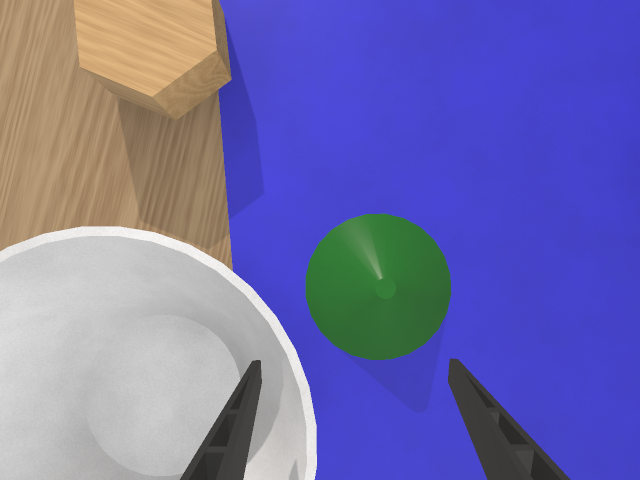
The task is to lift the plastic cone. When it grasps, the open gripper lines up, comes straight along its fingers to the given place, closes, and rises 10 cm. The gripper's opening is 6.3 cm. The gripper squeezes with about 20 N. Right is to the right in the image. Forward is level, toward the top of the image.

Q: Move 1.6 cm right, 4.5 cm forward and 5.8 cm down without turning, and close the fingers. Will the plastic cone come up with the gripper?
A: No

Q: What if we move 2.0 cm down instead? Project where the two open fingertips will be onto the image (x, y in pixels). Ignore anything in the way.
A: [268, 359] and [433, 358]

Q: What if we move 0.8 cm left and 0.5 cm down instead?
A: [241, 368] and [422, 366]
